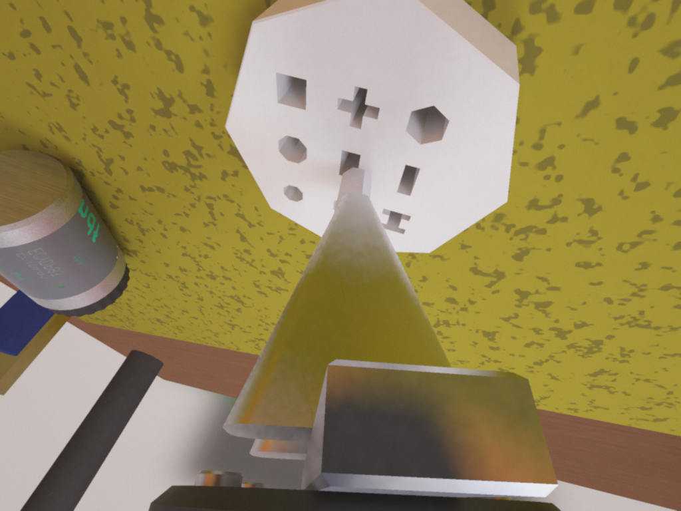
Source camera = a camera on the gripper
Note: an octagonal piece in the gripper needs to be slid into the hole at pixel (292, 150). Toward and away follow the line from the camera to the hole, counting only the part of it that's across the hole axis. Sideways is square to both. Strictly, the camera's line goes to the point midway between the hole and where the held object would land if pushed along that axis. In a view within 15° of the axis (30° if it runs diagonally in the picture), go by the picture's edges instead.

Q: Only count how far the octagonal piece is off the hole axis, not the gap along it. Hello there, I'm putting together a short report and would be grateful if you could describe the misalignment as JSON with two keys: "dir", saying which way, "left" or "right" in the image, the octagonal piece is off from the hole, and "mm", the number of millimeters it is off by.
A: {"dir": "right", "mm": 22}
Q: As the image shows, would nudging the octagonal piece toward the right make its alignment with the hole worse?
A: Yes
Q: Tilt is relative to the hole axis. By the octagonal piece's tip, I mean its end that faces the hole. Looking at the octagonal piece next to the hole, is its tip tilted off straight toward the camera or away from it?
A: Its tip is tilted off away from the camera.
